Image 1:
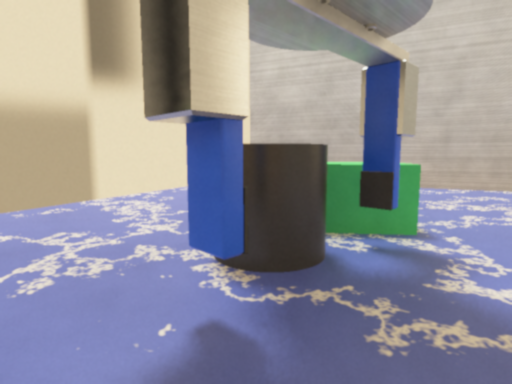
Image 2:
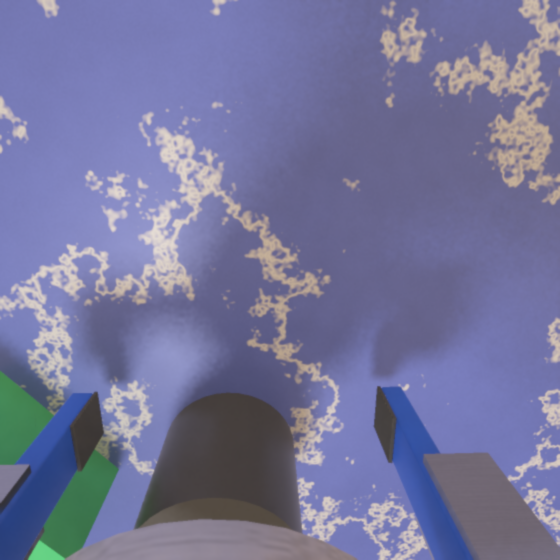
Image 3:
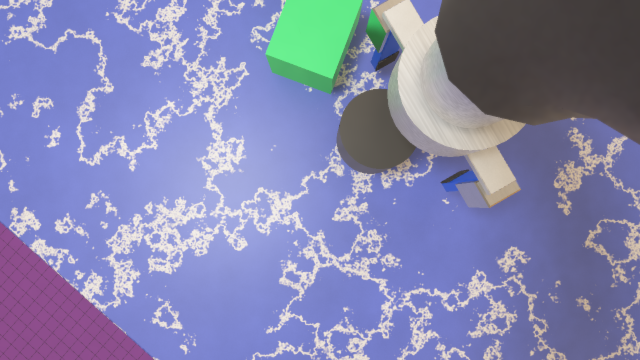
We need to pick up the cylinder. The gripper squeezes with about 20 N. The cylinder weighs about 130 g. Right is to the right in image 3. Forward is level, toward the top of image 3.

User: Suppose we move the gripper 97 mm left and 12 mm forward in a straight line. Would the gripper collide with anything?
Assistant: Yes.
